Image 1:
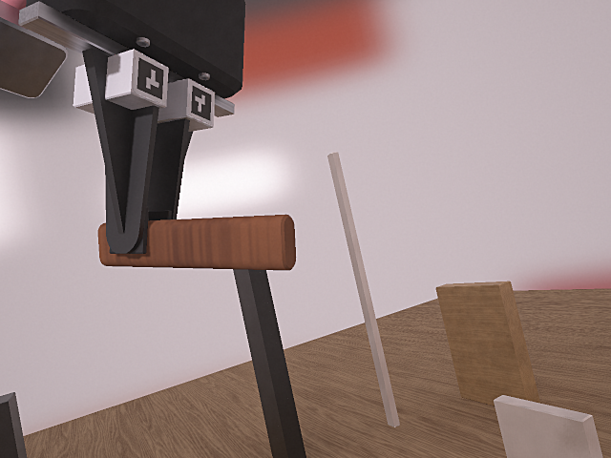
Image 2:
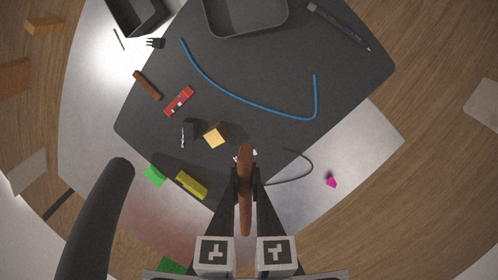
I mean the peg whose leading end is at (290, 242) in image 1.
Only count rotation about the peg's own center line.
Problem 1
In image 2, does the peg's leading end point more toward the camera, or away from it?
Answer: away
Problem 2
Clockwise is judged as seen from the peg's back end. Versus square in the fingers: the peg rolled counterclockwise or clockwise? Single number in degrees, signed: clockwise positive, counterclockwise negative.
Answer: 9
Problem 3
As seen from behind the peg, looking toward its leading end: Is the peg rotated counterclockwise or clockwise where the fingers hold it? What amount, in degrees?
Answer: clockwise, 9°
